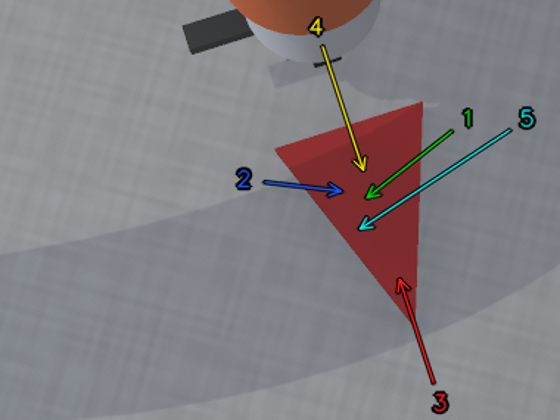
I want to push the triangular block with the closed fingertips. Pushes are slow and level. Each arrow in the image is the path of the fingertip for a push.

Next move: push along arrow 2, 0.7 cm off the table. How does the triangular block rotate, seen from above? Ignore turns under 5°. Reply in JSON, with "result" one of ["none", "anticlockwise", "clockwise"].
{"result": "clockwise"}
